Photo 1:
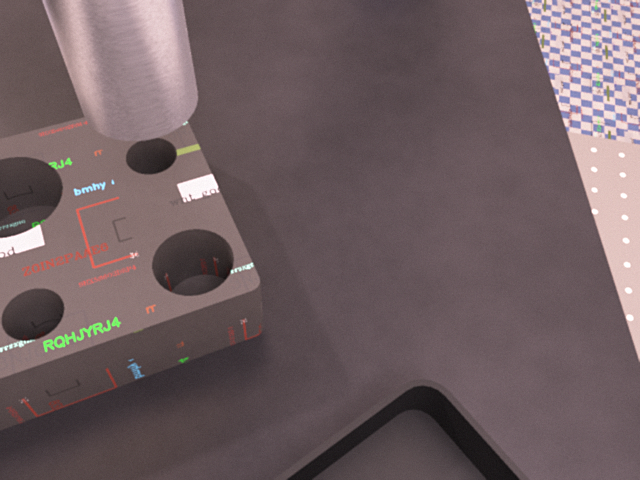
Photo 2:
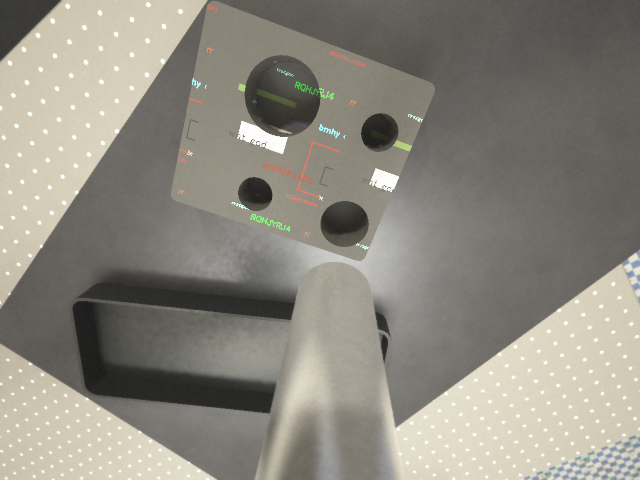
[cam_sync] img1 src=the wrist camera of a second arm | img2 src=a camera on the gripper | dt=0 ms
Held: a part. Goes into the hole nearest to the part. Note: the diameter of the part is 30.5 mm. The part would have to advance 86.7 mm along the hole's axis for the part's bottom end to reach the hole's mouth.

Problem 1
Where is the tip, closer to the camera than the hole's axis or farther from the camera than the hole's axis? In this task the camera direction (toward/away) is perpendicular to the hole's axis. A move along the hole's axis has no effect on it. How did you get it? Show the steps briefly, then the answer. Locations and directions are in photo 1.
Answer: Photo 1: tip at (140, 100), hole at (193, 261)
Photo 2: tip at (334, 295), hole at (344, 224)
Let g be the gap along the axis, d the offset away from photo 1's camera, and s the offset to the right in photo 1
s ≈ -4.6 mm
In photo 1 it looks 45.4 mm out along the axis: 0.58 g + 0.82 d + 0.01 s = 45.4
In photo 2 it looks 28.9 mm out along the axis: 0.31 g - 0.81 d + 0.5 s = 28.9
Solving: g = 86.2 mm, d = -5.5 mm
So: Closer
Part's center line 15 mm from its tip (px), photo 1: (129, 55)
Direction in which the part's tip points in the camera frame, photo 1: [-0.02, 0.58, 0.81]
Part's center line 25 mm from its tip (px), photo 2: (333, 330)
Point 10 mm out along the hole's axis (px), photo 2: (344, 229)
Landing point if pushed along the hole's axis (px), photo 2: (334, 229)
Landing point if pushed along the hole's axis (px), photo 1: (183, 275)
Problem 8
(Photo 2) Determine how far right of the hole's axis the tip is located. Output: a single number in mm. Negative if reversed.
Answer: -6.7
